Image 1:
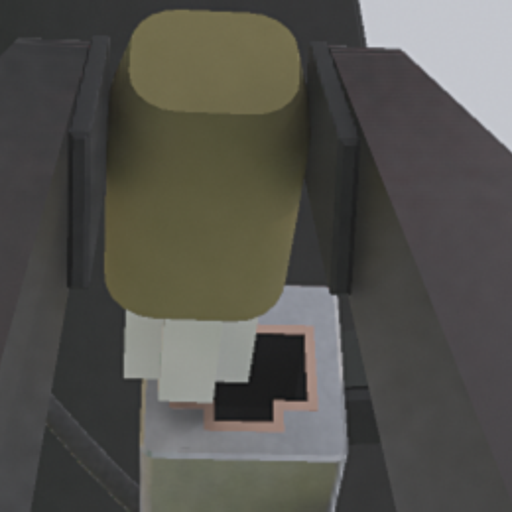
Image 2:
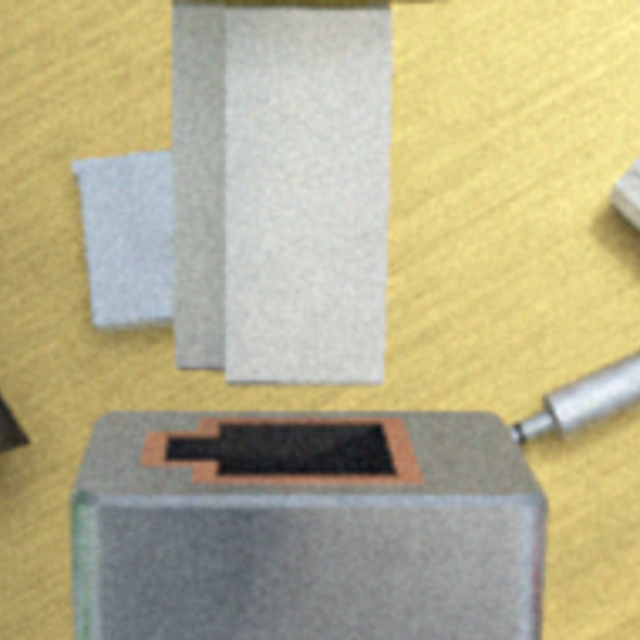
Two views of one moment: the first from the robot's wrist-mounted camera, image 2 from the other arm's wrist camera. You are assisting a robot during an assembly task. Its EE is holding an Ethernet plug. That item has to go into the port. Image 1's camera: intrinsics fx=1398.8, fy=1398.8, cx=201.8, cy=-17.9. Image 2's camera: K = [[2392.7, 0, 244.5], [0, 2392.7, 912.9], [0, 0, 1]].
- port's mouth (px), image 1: (243, 365)
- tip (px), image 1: (186, 349)
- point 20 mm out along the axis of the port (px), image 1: (254, 248)
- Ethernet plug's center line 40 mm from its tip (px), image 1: (213, 73)
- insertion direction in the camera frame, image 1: [-0.03, 0.70, 0.71]
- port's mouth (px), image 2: (304, 448)
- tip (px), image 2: (301, 361)
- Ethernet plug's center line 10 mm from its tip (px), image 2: (304, 122)
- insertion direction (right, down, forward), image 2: [0.00, 0.93, 0.37]
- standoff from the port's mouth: 2.8 mm
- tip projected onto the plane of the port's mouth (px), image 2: (301, 425)
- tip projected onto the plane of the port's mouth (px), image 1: (185, 364)

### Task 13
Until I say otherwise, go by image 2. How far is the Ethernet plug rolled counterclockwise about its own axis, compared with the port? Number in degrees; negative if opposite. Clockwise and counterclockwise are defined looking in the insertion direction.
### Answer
0

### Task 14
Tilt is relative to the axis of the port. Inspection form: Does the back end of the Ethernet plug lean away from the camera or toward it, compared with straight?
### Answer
The back end leans 2° toward the camera.

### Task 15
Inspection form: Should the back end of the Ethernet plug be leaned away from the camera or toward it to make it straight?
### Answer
The back end should be leaned 2° away from the camera.

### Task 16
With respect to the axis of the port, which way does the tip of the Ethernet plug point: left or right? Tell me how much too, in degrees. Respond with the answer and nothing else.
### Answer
0°

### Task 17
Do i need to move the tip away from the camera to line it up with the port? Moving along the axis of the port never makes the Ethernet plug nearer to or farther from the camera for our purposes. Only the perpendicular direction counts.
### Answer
no

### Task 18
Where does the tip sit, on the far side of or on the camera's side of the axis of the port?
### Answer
far side
